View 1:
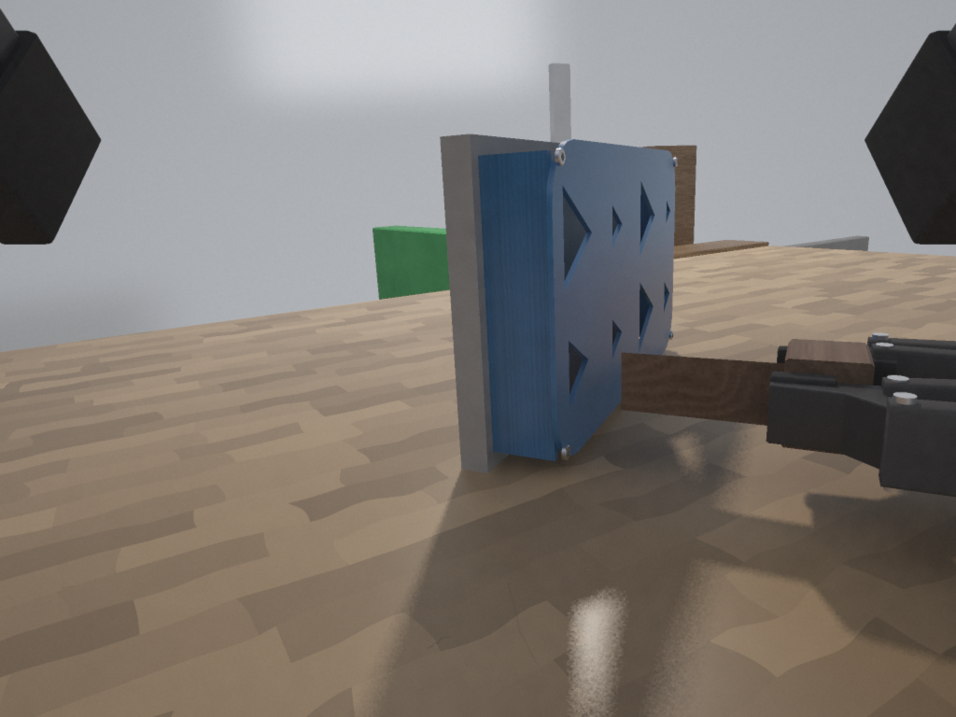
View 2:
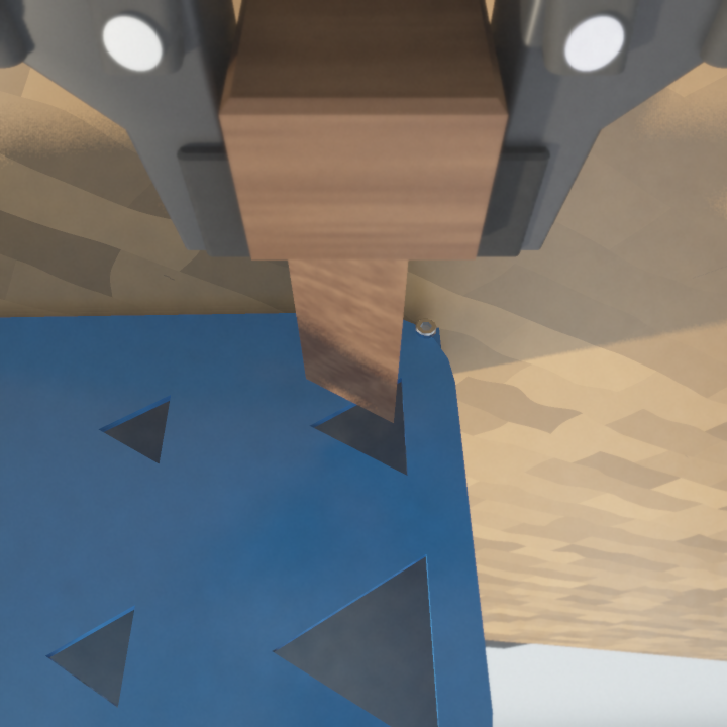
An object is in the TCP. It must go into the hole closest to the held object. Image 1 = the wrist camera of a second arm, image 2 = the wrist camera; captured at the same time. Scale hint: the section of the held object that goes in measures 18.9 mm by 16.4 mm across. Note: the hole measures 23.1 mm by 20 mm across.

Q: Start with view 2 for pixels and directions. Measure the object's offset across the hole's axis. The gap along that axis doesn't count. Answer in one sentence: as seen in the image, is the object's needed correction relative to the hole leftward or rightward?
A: Its needed correction is rightward.

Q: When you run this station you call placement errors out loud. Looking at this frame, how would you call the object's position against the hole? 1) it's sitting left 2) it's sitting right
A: 1

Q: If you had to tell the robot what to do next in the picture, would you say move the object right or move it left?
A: I'd say move it right.

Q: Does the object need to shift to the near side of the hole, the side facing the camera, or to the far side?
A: near

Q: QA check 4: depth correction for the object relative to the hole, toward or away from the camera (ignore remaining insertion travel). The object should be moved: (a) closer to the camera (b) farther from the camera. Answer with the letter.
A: a
